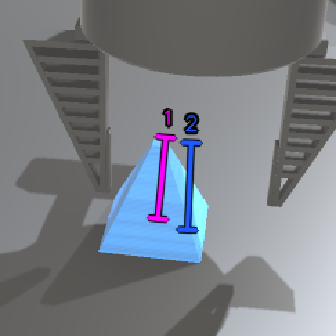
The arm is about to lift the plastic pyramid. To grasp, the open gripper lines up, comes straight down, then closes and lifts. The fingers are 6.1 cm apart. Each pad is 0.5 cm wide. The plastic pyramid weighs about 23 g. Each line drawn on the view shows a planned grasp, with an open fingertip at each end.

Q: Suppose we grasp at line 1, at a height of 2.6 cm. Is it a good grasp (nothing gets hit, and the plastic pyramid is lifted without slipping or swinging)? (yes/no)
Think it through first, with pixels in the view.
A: Open fingertips: (157, 218) and (165, 137)
Way in: clear.
The fingers overlap it by 1.4 cm from their tips.
Width at the pads: 1.6 cm
Once gripped, the pads press on it about 25° from head-on.
Weight: about 23 g
Center of mass: (156, 205), 0.2 cm horizontally from the middle of where it's gripped
The pads can hold that.
Answer: yes
